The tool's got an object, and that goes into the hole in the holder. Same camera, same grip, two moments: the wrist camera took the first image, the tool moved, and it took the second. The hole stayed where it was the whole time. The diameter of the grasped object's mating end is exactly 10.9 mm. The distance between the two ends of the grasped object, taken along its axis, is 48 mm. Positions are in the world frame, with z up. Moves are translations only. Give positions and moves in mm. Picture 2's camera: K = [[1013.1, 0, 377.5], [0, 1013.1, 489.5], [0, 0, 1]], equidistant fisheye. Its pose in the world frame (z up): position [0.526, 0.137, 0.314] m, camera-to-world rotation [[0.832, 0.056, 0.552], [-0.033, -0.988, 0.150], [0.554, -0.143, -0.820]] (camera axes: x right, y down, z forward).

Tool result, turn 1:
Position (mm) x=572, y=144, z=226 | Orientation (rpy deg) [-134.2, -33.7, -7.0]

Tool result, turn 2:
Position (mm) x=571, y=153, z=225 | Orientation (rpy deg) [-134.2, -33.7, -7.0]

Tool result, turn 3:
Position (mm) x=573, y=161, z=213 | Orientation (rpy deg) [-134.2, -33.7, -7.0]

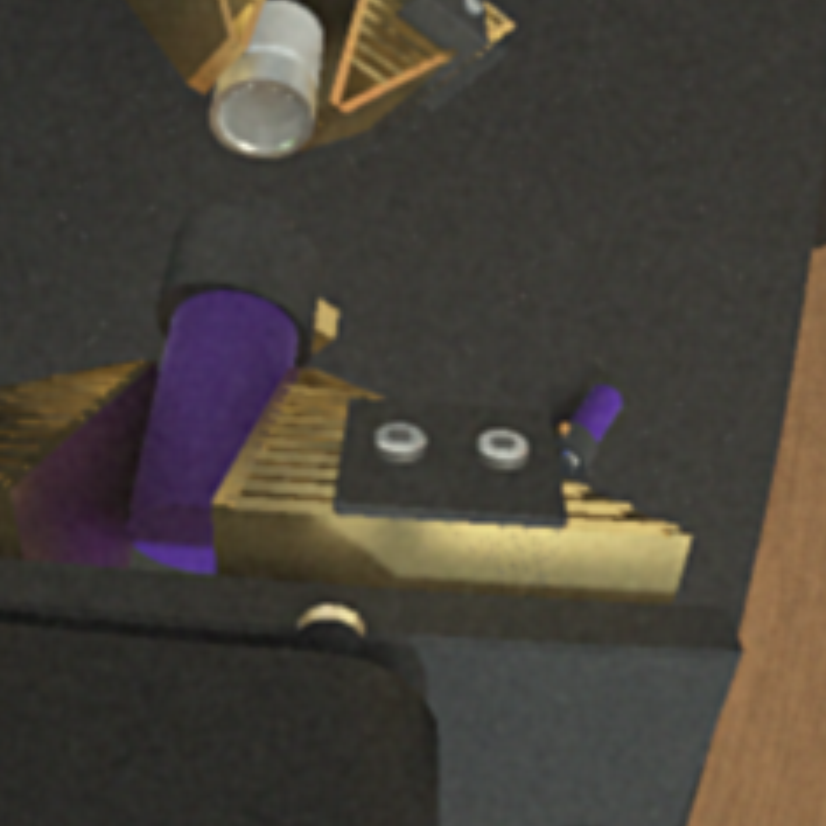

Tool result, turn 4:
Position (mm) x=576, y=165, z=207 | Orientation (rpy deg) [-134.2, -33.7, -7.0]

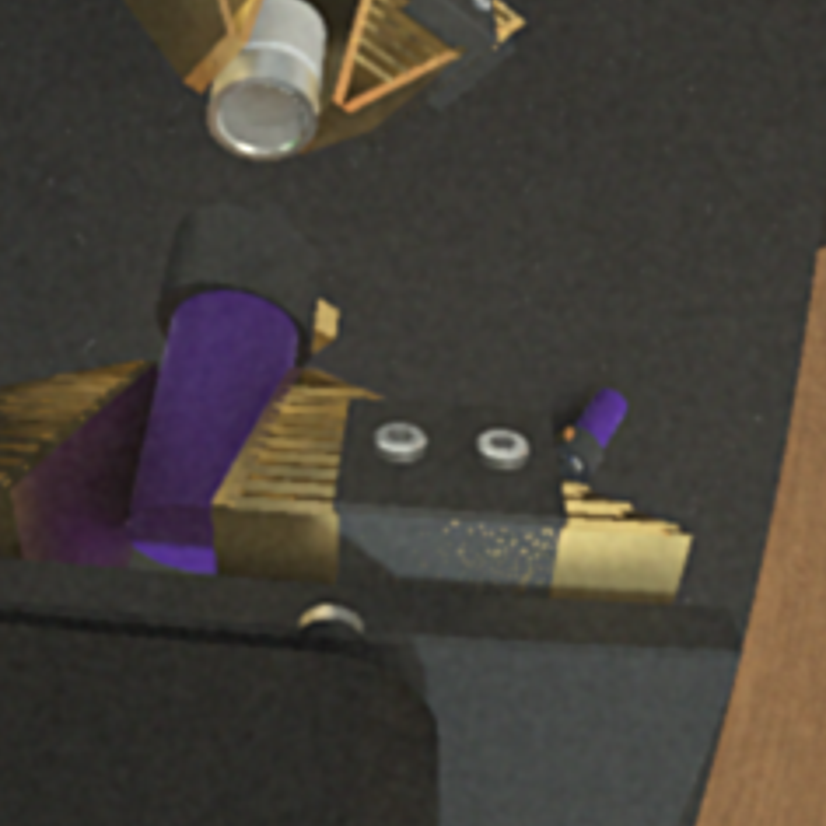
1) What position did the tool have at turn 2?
x=571, y=153, z=225
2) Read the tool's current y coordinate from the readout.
165
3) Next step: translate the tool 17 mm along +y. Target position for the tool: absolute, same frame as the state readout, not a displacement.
x=576, y=182, z=207
